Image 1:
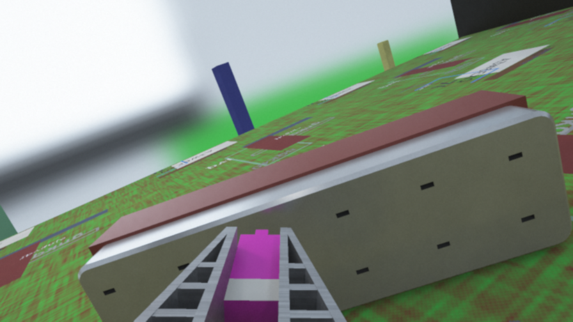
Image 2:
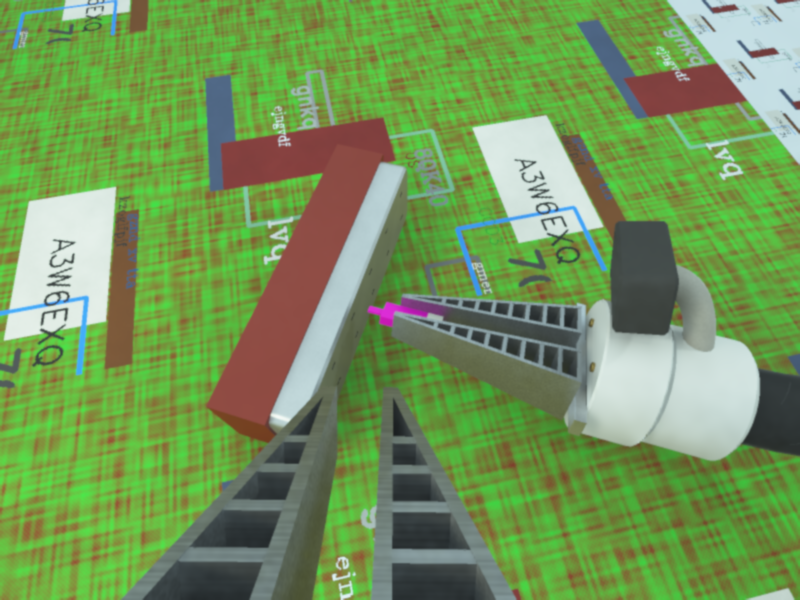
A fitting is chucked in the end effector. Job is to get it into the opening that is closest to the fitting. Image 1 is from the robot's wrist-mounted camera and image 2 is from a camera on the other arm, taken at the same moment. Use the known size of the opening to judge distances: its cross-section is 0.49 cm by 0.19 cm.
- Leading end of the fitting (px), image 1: [262, 231]
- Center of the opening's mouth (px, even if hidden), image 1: [261, 241]
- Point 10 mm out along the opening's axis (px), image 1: [259, 254]
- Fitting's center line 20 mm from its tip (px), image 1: [258, 260]
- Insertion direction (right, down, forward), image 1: [0.00, -0.26, 0.96]
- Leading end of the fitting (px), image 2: [368, 309]
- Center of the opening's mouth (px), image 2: [353, 316]
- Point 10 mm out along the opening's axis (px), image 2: [368, 320]
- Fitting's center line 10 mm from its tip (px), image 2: [385, 313]
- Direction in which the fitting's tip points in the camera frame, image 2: [-0.96, -0.25, 0.15]
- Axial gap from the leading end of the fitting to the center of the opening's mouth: 9.3 mm
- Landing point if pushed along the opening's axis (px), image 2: [353, 304]
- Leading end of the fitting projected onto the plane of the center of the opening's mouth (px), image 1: [263, 220]
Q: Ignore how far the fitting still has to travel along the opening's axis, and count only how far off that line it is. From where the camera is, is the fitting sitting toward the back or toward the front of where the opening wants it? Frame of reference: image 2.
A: front
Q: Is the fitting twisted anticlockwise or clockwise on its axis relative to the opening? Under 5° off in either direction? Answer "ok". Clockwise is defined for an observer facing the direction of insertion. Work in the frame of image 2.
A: Clockwise
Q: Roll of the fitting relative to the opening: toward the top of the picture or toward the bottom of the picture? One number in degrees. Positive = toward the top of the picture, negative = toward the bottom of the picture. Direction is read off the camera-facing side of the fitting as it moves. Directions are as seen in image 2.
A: +21
